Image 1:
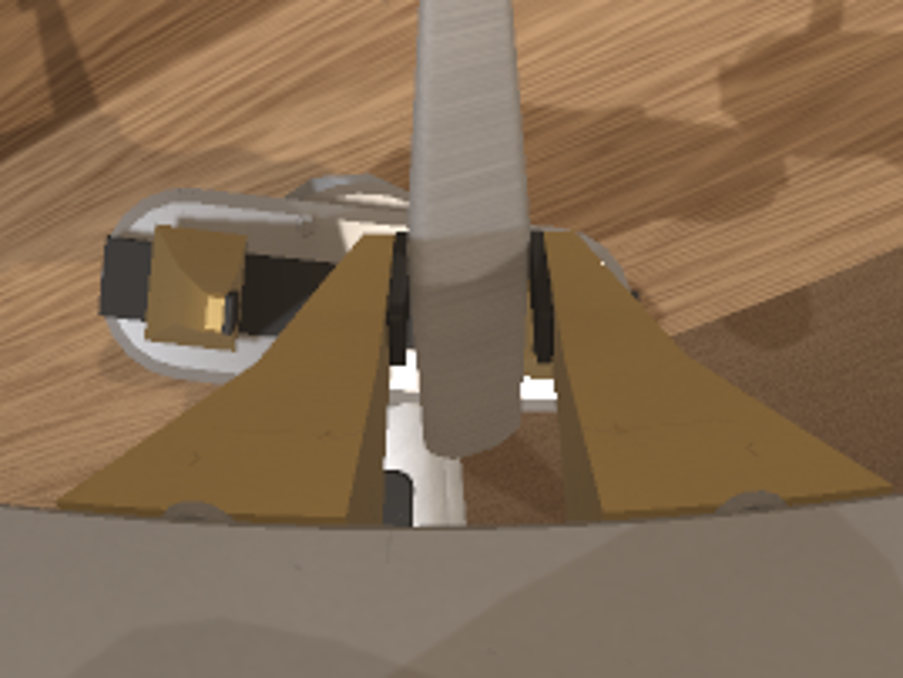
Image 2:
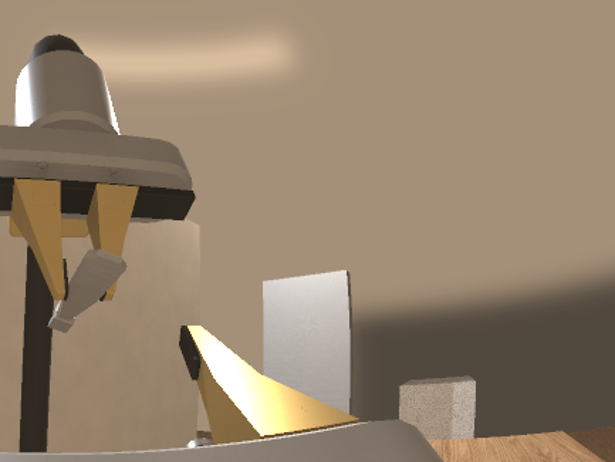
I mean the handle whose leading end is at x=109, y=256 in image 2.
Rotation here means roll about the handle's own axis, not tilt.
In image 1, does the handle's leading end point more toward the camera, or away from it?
Away
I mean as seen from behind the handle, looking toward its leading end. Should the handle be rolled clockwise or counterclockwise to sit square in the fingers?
Clockwise
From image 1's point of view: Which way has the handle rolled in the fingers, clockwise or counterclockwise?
Counterclockwise
